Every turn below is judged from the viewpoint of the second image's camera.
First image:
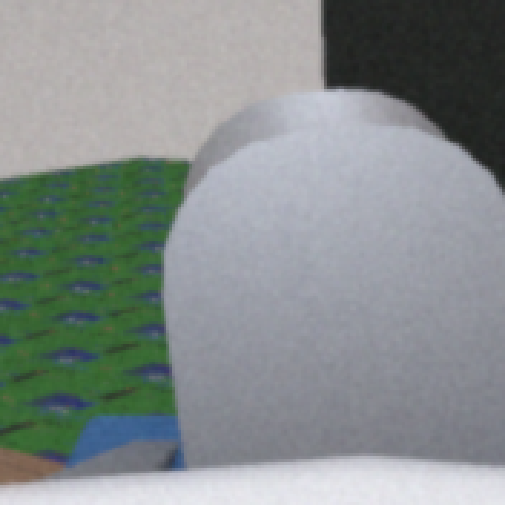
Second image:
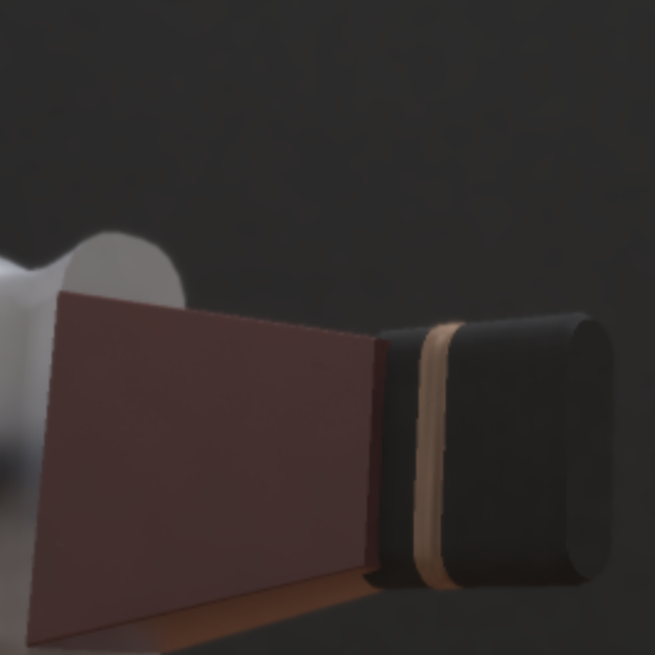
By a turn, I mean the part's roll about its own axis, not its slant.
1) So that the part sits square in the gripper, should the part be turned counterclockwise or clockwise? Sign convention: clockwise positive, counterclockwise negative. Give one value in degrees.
-5
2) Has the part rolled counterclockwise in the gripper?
No
